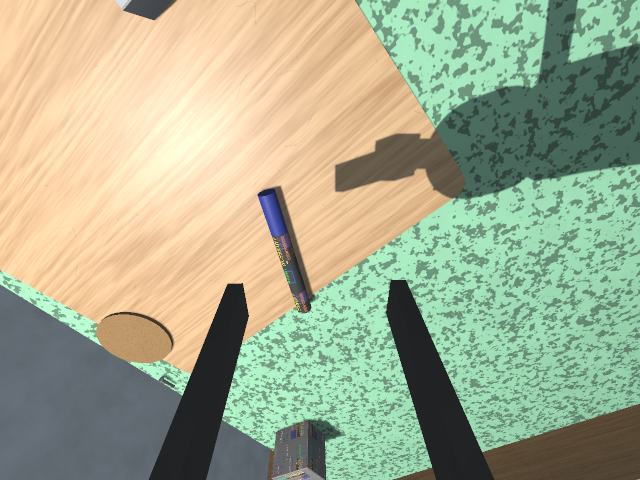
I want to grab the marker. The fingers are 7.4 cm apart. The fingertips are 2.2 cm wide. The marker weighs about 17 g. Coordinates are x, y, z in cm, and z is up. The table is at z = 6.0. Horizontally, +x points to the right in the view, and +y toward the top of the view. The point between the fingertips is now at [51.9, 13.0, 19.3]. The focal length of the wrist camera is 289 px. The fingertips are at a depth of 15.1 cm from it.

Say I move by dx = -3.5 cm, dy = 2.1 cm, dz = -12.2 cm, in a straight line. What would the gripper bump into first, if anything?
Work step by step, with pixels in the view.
Path of the gripper's tip: [317, 297] to [274, 182]
Height above the table: 13.3 cm to 1.1 cm
Nothing is in the way.
Answer: Nothing
